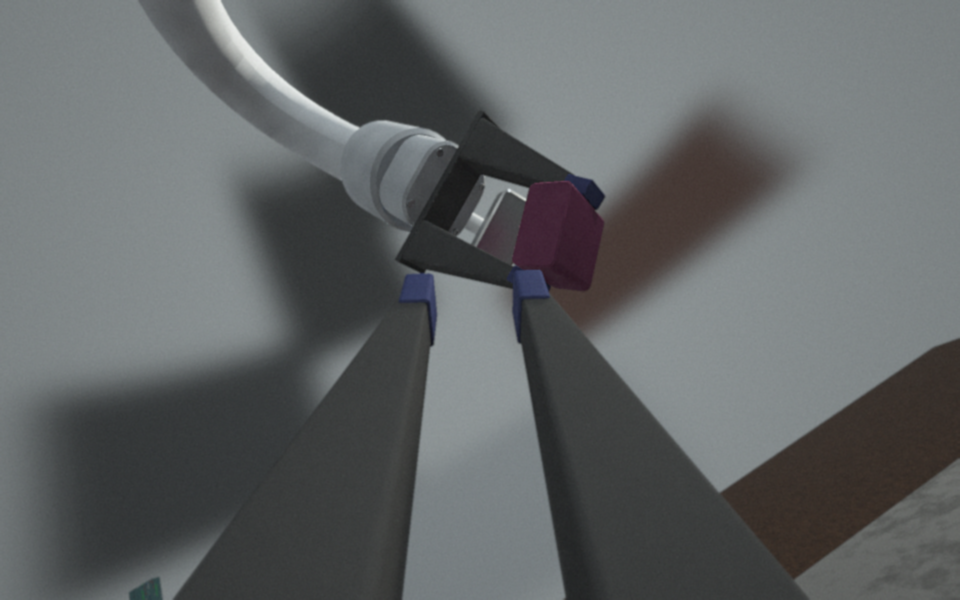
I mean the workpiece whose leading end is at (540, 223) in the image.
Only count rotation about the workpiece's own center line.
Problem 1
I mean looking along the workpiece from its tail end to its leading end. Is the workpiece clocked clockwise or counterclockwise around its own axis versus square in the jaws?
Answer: clockwise
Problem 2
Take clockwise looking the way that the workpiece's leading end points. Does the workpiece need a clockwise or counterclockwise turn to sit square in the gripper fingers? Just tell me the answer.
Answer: counterclockwise
